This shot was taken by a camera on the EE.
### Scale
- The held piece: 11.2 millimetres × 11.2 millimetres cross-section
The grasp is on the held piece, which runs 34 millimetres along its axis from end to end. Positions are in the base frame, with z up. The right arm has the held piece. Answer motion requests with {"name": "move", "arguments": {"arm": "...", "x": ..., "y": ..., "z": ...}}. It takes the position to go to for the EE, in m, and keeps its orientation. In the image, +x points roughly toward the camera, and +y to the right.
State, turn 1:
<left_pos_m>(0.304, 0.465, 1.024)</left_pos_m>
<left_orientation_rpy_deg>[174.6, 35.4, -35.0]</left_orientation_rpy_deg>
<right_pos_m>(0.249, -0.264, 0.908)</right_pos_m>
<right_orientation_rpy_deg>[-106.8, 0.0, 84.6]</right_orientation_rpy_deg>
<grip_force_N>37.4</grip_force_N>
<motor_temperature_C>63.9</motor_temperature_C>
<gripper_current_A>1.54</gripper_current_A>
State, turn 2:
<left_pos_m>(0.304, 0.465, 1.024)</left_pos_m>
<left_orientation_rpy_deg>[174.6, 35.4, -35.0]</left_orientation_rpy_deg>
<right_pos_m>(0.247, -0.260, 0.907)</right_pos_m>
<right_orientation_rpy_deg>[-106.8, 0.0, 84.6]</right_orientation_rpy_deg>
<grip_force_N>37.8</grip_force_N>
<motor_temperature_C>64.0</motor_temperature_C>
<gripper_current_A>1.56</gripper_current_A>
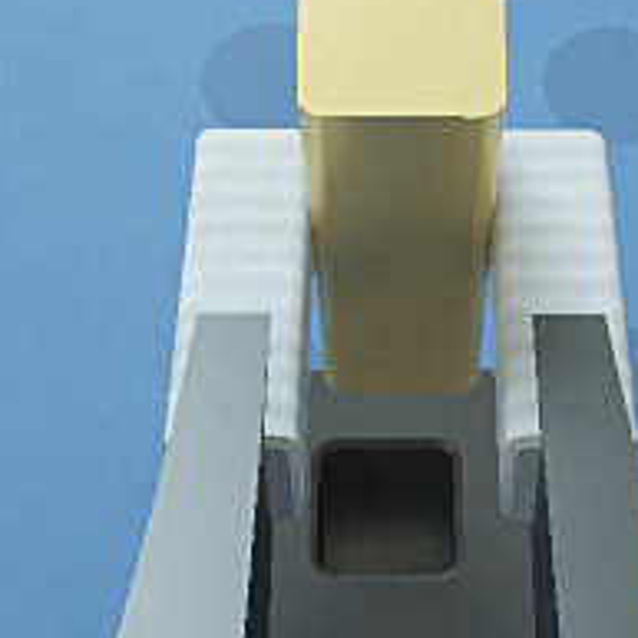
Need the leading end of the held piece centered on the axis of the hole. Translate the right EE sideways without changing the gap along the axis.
{"name": "move", "arguments": {"arm": "right", "x": 0.252, "y": -0.262, "z": 0.907}}
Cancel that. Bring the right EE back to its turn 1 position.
{"name": "move", "arguments": {"arm": "right", "x": 0.249, "y": -0.264, "z": 0.908}}
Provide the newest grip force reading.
37.8 N
